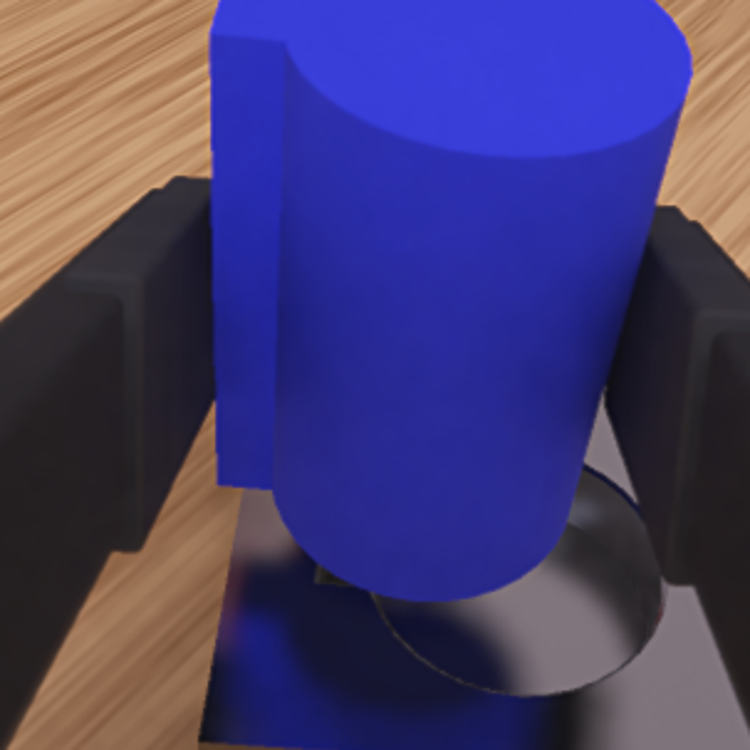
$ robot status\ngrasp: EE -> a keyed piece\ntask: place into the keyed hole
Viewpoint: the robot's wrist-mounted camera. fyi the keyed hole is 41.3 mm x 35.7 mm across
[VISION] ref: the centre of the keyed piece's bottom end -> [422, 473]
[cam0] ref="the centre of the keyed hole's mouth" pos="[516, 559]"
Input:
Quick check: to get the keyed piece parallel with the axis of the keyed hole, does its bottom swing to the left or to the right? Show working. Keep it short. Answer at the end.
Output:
Bottom at [422, 473]
50 mm back along its center line: [476, 117]
If it were straight, that would be at [454, 116]
The difference has a component of 21.6 px to the right
At about 11.09 px/mm, that's 21.6 / 11.09 = 1.9 mm
Its rear end leans asin(1.9 / 50) = 2° that way, so its bottom points to the left
So: right

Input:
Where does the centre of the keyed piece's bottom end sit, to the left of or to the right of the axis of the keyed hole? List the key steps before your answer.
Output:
Bottom at [422, 473], keyed hole at [516, 559]
Gap along the axis ≈ 11.9 mm
Pushed straight in, it lands at [416, 535]
Its miss has a component of 102.3 px to the left
Scale that way ≈ 8.22 px/mm
Offset = 102.3 / 8.22 = 12.4 mm
So: left

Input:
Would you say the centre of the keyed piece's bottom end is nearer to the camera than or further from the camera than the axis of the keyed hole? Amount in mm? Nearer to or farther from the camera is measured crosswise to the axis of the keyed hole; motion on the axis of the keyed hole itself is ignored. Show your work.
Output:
Bottom at [422, 473], keyed hole at [516, 559]
Gap along the axis ≈ 11.9 mm
Pushed straight in, it lands at [416, 535]
Its miss has a component of 8.8 px further from the camera
Scale that way ≈ 6.68 px/mm
Offset = 8.8 / 6.68 = 1.3 mm
So: further, 1.3 mm

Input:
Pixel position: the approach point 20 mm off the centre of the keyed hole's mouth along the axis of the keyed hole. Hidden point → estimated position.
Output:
[536, 451]

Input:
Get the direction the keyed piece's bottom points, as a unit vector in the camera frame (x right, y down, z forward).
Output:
[-0.10, 0.73, 0.68]
